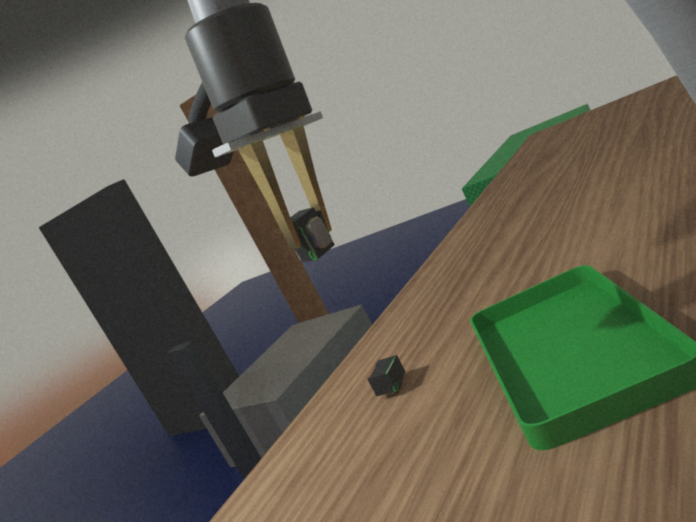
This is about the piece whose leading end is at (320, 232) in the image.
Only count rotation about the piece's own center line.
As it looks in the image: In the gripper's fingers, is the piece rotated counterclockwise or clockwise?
Counterclockwise
